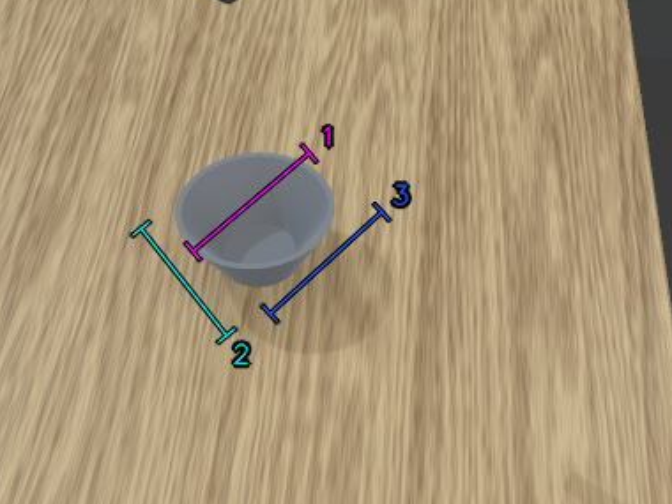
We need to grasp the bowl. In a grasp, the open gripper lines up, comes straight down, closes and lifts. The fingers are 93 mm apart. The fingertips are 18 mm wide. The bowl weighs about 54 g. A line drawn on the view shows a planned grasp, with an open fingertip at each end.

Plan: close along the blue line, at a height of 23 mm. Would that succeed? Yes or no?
No
